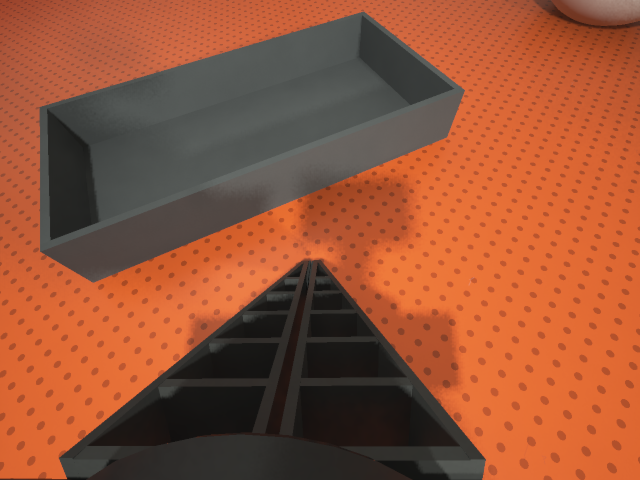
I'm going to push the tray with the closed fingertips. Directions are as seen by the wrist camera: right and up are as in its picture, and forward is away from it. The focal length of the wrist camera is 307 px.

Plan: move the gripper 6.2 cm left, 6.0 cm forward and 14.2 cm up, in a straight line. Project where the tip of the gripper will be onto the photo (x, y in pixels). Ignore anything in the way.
(222, 48)

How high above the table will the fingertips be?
3.1 cm

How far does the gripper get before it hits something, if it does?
About 4.3 cm

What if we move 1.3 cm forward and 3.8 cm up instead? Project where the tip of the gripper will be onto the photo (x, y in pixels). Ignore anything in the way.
(312, 193)

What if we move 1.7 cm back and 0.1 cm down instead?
(310, 274)
